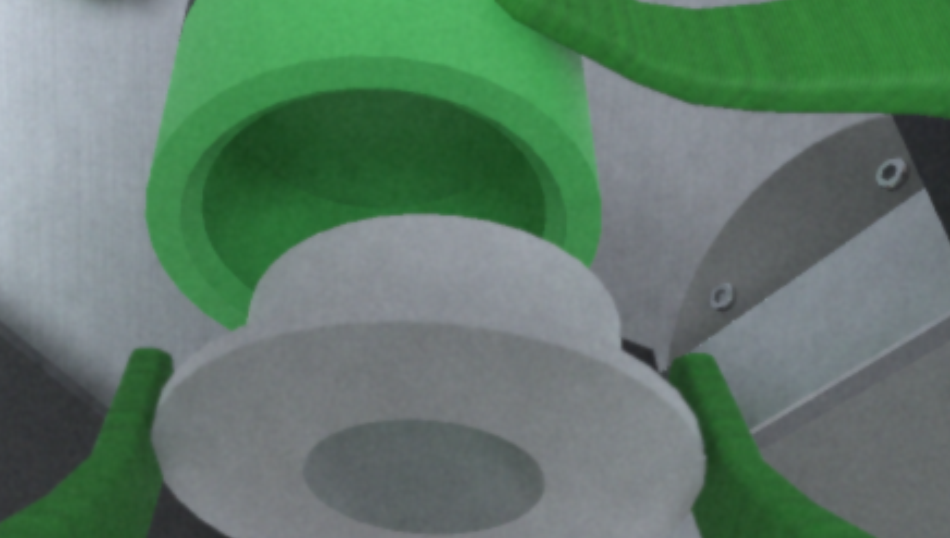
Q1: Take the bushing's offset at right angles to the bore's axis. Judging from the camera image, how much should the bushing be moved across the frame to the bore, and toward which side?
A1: 6.4 mm toward the left
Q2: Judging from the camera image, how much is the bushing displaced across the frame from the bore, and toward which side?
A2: 6.4 mm toward the right
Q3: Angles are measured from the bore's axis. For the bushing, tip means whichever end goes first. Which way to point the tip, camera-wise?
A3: Away from the camera.
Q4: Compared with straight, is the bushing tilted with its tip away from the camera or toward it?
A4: It's tilted with its tip toward the camera.
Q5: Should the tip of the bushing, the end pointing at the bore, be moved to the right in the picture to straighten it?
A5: No
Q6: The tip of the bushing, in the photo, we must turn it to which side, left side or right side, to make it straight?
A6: left
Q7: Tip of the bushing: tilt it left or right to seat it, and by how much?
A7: Left by 3°
